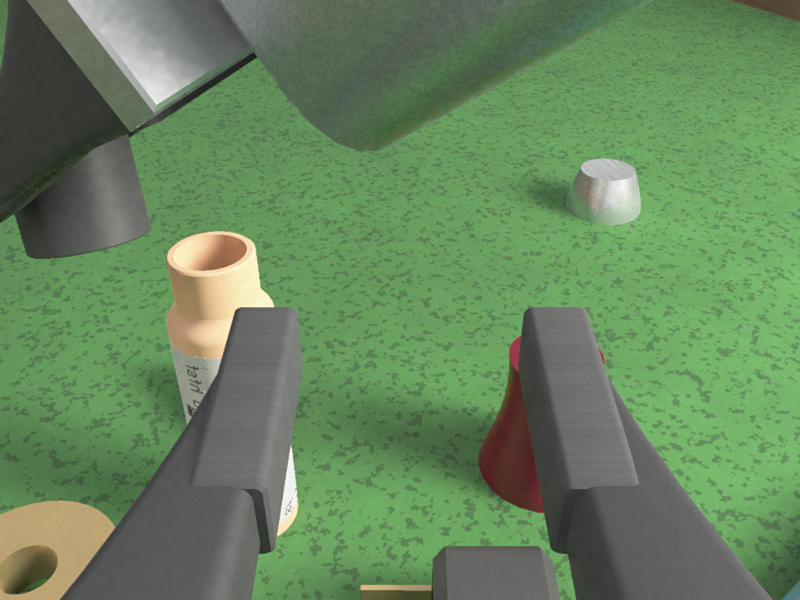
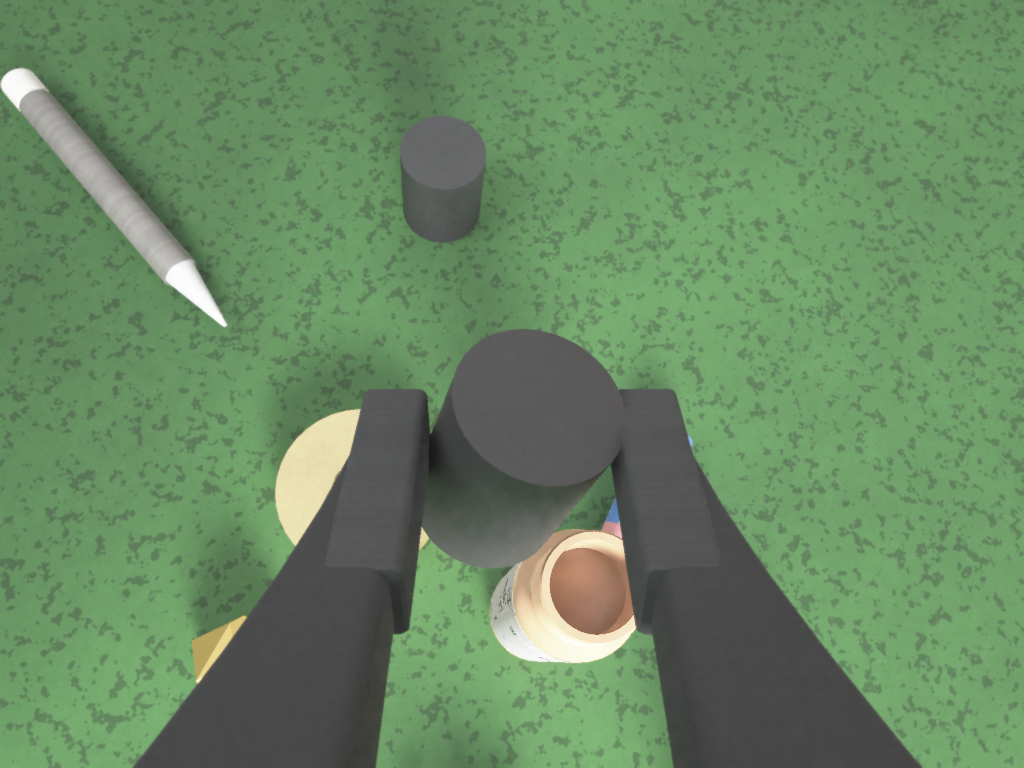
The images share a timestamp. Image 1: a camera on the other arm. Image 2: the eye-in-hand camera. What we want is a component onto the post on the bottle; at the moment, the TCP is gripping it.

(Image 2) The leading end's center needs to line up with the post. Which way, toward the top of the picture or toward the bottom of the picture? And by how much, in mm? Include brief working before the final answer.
Leading end at (485, 497), post at (595, 586)
Gap along the axis ≈ 10.0 mm
Pushed straight on, it lands at (481, 507)
Its miss has a component of 77.1 px toward the top of the picture
Scale that way ≈ 5.62 px/mm
Offset = 77.1 / 5.62 = 13.7 mm
Final answer: Down, 13.7 mm

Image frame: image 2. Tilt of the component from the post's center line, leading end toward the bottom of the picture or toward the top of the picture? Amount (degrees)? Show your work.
Leading end at (485, 497)
30 mm back along its center line: (537, 408)
If it were straight, that would be at (500, 455)
The difference has a component of 50.2 px toward the top of the picture
At about 7.03 px/mm, that's 50.2 / 7.03 = 7.1 mm
Its tail end leans asin(7.1 / 30) = 14° that way, so its leading end points toward the bottom of the picture
Final answer: Down, 14°

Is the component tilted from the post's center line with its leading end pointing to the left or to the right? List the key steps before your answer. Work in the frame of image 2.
Leading end at (485, 497)
30 mm back along its center line: (537, 408)
If it were straight, that would be at (500, 455)
The difference has a component of 38.5 px to the right
At about 7.25 px/mm, that's 38.5 / 7.25 = 5.3 mm
Its tail end leans asin(5.3 / 30) = 10° that way, so its leading end points to the left
Final answer: Left

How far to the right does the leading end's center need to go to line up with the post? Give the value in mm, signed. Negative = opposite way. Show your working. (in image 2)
Leading end at (485, 497), post at (595, 586)
Gap along the axis ≈ 10.0 mm
Pushed straight on, it lands at (481, 507)
Its miss has a component of 112.7 px to the left
Scale that way ≈ 5.51 px/mm
Offset = 112.7 / 5.51 = 20.5 mm
Final answer: 20.5
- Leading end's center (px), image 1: (90, 241)
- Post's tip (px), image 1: (210, 251)
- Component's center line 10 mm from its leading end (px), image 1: (77, 194)
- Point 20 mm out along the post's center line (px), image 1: (197, 171)
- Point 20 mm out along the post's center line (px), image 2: (620, 575)
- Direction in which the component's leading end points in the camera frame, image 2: [-0.27, 0.53, 0.80]
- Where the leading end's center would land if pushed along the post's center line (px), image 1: (101, 281)
